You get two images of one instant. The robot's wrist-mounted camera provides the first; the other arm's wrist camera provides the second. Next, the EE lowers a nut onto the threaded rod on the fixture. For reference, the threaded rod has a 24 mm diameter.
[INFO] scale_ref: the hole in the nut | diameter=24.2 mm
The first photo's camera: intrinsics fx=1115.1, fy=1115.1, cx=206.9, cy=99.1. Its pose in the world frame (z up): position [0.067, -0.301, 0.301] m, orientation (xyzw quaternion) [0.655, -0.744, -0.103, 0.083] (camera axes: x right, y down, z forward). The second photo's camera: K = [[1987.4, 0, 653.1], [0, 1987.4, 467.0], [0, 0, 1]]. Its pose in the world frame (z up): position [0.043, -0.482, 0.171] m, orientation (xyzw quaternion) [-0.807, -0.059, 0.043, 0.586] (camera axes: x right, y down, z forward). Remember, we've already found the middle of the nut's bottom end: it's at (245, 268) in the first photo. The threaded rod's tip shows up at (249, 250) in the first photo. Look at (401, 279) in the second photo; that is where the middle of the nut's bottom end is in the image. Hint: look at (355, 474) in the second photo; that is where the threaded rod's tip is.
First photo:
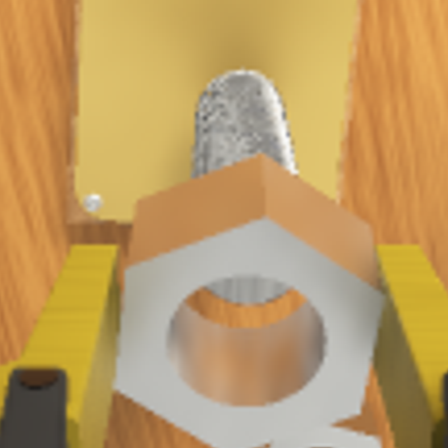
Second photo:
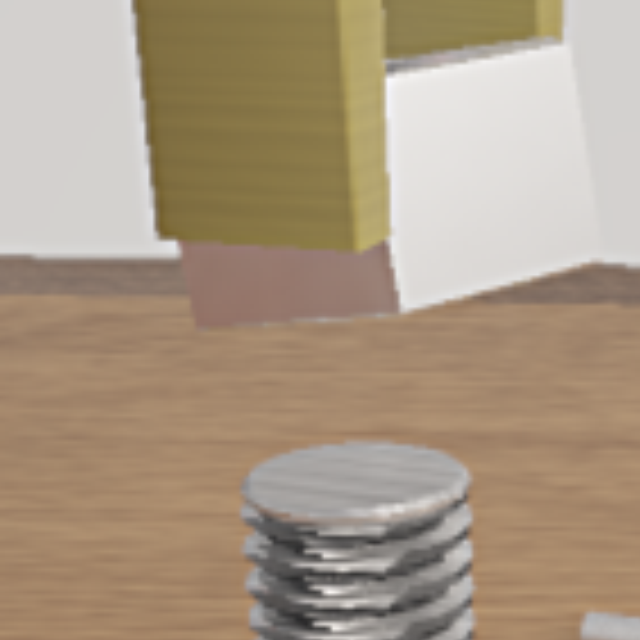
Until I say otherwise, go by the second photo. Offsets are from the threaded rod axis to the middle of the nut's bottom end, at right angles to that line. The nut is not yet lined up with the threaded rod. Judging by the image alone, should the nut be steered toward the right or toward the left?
Toward the left
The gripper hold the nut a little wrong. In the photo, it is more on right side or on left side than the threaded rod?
Right side
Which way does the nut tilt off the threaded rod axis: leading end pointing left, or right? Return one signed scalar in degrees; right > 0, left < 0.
+8
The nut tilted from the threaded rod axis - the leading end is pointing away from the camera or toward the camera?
Toward
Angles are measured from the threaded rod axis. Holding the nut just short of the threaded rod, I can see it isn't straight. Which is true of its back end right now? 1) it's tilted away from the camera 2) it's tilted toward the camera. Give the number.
1
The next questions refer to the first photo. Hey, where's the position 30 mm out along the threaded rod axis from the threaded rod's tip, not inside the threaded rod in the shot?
(254, 324)
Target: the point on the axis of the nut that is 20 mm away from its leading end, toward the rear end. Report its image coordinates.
(246, 341)
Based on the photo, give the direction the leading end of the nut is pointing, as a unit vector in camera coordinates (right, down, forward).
[0.02, -0.41, 0.91]
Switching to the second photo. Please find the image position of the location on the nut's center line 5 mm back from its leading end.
(392, 229)
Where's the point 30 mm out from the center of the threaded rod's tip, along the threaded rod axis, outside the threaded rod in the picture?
(341, 181)
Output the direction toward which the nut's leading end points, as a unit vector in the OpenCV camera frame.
[0.15, 0.96, 0.25]
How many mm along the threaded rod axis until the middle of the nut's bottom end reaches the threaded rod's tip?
20.4 mm
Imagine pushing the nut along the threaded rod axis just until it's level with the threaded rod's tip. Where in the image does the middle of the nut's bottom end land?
(409, 474)
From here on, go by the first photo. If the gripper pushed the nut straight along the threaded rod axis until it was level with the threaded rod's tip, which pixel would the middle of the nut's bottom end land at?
(242, 223)
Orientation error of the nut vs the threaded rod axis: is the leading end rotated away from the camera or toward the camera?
Toward
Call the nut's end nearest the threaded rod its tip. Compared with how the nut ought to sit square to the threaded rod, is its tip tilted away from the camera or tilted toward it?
Toward it
